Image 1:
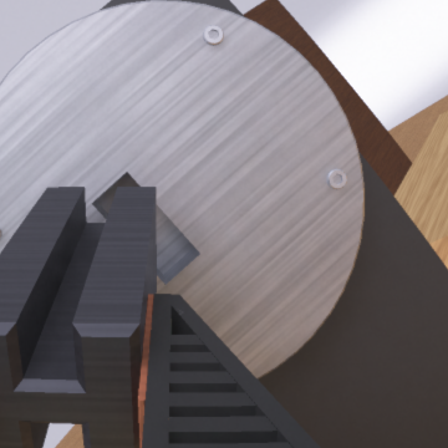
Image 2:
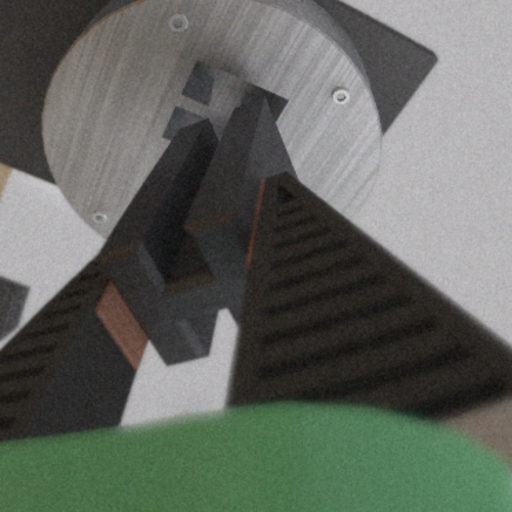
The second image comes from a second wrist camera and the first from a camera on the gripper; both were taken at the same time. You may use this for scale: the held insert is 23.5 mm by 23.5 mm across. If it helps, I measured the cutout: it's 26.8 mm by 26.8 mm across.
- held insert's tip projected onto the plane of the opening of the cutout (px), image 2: [242, 127]
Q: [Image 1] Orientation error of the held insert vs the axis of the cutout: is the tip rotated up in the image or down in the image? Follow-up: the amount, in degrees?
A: up, 15 deg
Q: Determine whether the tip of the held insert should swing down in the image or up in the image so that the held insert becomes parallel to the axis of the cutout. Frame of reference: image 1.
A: down
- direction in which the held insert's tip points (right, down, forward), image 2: [-0.02, -0.39, 0.92]
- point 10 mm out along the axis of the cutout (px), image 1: [121, 254]
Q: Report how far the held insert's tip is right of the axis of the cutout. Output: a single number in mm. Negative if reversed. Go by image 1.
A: -3.8
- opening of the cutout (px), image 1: [122, 249]
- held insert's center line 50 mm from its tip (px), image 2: [209, 252]
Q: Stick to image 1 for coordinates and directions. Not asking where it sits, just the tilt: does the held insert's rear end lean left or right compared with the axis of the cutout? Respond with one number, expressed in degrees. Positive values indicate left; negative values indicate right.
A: 3
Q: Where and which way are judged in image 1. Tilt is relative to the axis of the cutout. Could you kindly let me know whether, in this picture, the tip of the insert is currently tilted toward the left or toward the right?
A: The tip is tilted toward the right.
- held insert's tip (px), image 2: [239, 152]
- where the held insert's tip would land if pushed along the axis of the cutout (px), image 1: [106, 231]
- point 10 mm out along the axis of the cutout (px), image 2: [219, 139]
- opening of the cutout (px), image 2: [223, 118]
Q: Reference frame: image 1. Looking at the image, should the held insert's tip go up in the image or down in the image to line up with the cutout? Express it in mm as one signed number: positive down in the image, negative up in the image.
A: 4.4
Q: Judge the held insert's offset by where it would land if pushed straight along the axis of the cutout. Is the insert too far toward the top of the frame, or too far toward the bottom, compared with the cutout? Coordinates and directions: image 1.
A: Too far toward the top
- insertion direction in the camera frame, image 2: [-0.05, -0.62, 0.79]
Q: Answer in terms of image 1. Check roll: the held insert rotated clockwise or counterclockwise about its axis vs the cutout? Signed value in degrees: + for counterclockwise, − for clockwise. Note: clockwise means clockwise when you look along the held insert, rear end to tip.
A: -41
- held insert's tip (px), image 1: [103, 236]
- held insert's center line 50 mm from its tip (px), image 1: [68, 350]
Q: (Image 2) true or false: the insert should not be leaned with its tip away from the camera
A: true
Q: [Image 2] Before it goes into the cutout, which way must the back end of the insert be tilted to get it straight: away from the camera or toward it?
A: The back end must be tilted 14° away from the camera.
